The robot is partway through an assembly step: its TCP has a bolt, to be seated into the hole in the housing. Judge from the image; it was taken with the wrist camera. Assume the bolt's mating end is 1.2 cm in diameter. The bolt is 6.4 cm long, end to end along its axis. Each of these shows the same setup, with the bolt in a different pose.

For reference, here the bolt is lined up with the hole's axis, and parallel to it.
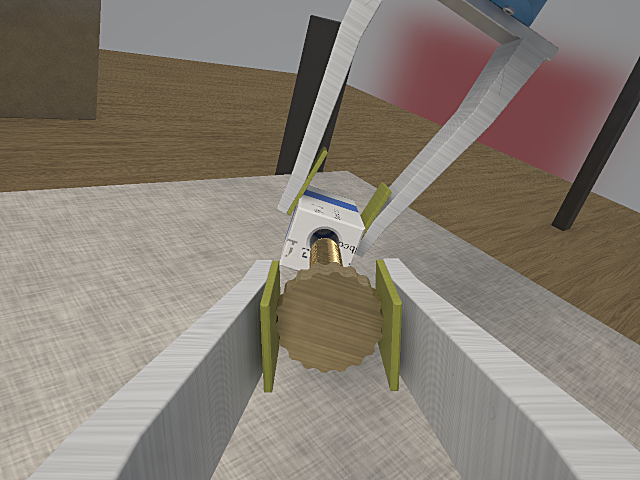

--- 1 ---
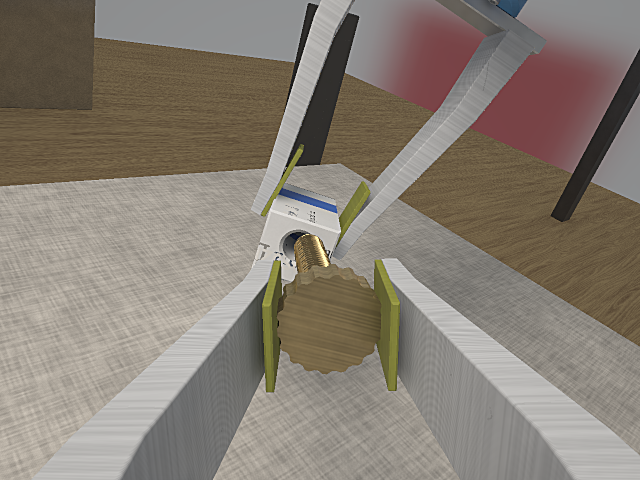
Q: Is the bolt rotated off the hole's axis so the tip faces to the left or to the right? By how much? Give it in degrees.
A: Left, 6.0°

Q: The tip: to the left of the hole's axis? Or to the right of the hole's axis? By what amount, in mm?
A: Right, 4 mm

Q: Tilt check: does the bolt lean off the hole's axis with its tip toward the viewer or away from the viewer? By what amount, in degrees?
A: Toward, 0.6°
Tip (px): (308, 248)

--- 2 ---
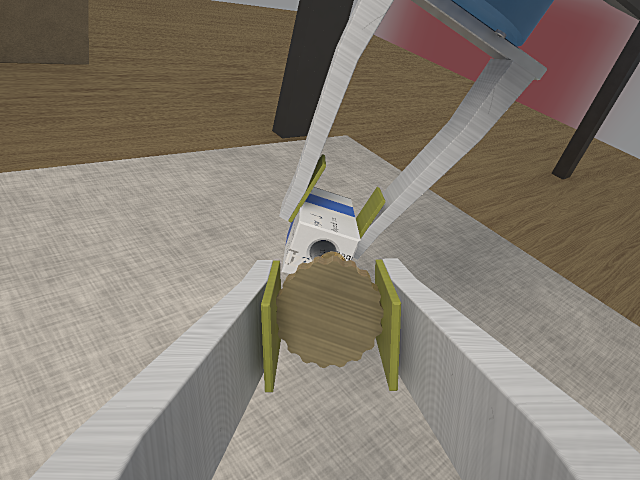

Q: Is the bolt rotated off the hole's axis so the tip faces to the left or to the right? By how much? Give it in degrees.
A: Right, 2.0°

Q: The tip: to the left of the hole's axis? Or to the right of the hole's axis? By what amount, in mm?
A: Right, 4 mm

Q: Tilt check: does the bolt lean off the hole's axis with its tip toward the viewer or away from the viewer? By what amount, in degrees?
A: Away, 13.9°
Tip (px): (332, 265)
